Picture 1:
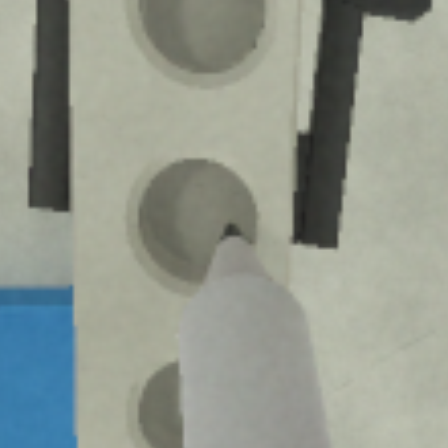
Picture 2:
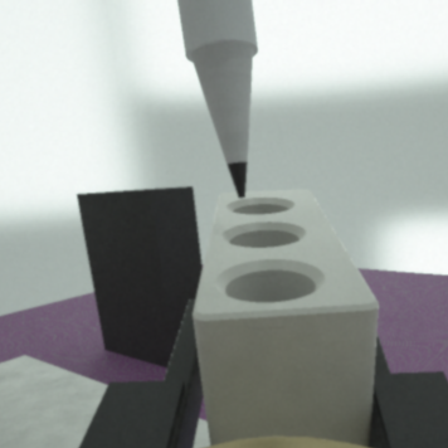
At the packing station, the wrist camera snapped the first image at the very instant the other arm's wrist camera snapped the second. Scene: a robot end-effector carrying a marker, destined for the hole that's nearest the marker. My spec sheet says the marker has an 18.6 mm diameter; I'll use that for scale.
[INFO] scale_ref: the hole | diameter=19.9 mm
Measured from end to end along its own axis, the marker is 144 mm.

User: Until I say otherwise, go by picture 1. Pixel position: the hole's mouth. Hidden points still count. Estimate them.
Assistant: [198, 223]
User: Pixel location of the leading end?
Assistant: [231, 228]
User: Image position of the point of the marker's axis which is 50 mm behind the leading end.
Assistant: [250, 387]
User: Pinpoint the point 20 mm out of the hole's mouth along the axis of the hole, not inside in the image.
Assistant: [194, 243]
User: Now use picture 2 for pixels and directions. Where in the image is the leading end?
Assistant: [241, 197]
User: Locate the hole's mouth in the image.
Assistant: [264, 233]
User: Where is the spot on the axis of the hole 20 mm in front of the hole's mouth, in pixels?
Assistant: [260, 160]
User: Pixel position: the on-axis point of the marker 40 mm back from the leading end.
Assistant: [219, 35]
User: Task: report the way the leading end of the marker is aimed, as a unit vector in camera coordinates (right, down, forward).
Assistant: [0.12, 0.97, 0.19]
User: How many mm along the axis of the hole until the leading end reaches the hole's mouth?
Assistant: 10.6 mm
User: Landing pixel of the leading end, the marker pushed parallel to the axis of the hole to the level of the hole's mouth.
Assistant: [244, 236]
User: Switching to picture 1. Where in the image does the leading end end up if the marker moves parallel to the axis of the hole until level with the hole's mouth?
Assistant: [232, 218]
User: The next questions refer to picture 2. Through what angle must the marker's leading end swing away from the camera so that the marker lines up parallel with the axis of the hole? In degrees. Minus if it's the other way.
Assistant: 15.4
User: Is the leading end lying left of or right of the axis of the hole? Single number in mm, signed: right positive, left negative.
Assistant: -5.5
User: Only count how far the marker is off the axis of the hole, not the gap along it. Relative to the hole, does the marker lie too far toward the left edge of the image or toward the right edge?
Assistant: It lies too far toward the left edge.
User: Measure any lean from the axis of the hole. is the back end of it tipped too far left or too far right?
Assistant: left
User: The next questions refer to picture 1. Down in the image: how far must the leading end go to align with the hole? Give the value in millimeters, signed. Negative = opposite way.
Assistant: 0.8
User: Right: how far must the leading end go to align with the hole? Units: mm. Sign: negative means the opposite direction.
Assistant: -5.6
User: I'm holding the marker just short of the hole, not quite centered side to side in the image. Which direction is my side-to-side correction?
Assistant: Leftward.
